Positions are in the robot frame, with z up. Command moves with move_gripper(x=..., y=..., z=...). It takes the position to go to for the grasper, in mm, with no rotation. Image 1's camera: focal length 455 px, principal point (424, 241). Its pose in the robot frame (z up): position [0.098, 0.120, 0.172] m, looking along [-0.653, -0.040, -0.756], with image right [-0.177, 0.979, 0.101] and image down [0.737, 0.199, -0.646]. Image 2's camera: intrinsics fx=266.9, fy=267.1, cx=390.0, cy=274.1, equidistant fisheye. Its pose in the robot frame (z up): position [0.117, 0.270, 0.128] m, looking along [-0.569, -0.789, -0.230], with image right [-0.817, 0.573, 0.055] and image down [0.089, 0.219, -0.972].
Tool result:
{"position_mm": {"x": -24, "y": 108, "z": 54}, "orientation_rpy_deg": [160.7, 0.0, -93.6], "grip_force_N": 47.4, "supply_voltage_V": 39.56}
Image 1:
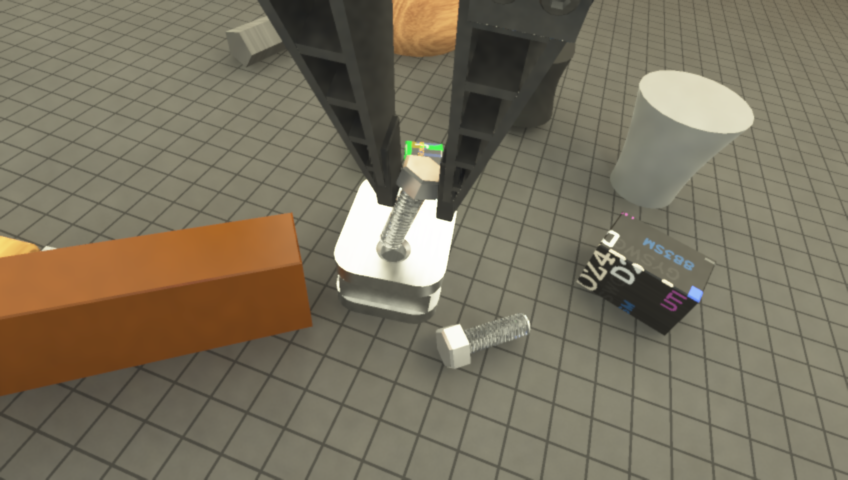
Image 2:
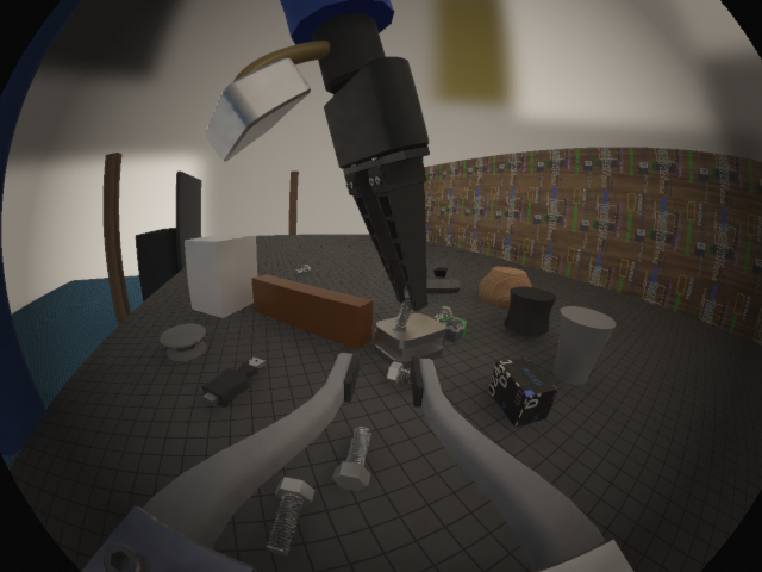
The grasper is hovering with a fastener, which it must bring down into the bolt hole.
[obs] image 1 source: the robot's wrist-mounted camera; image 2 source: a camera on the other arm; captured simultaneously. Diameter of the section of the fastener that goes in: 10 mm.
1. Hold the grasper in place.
move_gripper(x=-24, y=108, z=54)
